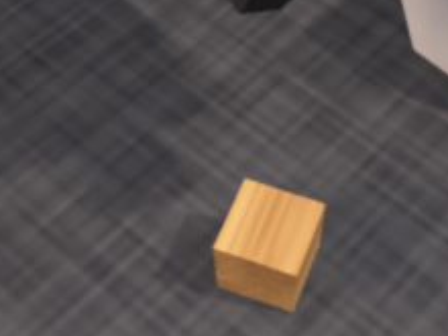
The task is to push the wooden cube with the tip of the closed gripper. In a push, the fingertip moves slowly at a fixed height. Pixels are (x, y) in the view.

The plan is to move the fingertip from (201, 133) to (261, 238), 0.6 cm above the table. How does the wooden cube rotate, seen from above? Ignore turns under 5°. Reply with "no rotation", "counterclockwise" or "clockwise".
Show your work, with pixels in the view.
In the view, it goes mostly down.
The center of mass is at (269, 246). Projected to the push's height, it's at (269, 255).
The push's line passes through the center of mass.
Pushing down, through the center of mass, slides it with almost no turn.
Answer: no rotation
